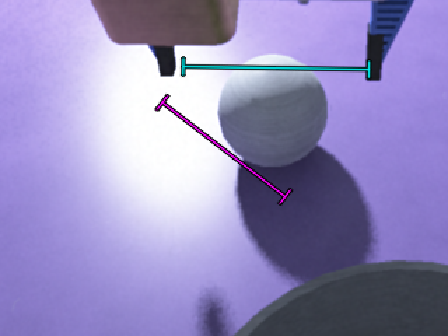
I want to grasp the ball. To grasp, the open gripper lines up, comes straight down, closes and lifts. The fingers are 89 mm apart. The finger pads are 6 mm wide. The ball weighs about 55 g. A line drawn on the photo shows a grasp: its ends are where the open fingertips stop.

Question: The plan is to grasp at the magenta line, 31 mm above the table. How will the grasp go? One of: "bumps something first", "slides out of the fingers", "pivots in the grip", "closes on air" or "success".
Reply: closes on air
